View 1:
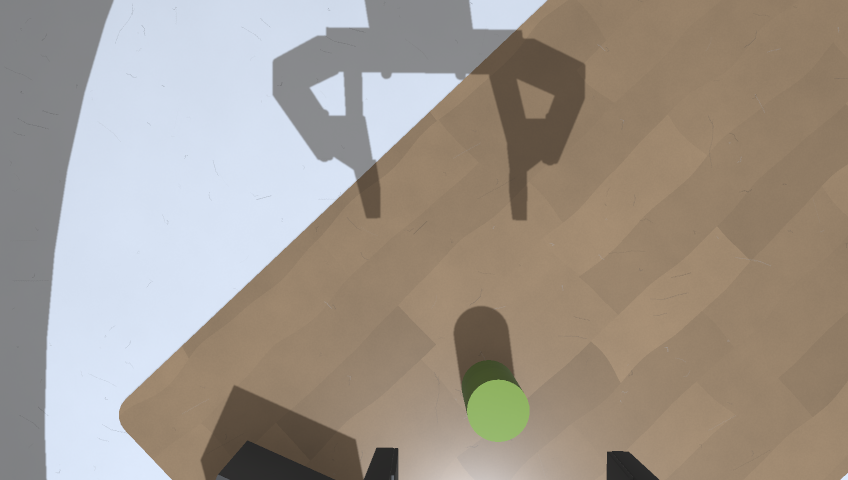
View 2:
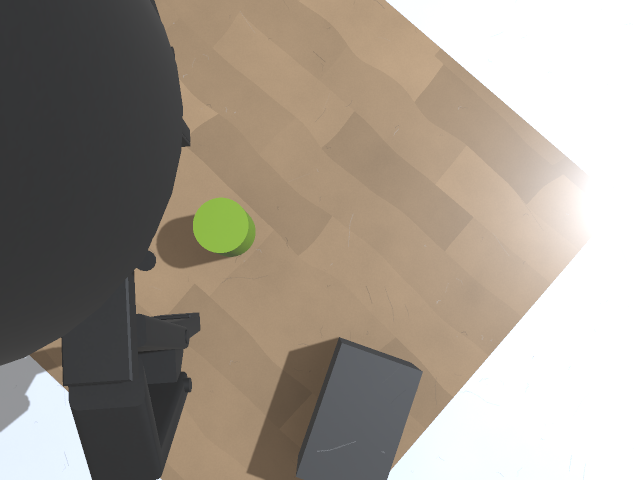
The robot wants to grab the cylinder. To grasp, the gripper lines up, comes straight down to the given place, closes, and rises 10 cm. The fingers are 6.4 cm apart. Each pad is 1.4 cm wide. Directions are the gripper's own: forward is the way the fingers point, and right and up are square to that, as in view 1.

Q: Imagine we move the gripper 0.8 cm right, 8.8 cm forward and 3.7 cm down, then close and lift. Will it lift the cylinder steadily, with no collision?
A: No

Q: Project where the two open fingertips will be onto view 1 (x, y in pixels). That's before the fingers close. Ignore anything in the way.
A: (423, 460) and (556, 462)
